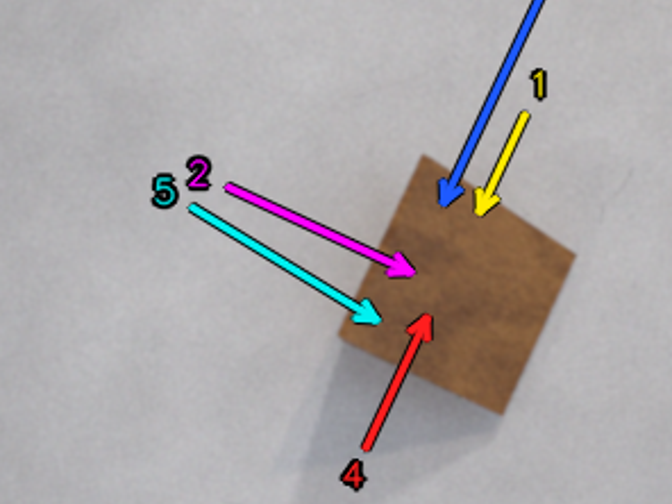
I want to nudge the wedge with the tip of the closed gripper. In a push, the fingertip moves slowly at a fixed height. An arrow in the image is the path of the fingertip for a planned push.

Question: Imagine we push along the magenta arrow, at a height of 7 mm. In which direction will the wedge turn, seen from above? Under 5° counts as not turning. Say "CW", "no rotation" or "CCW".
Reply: no rotation
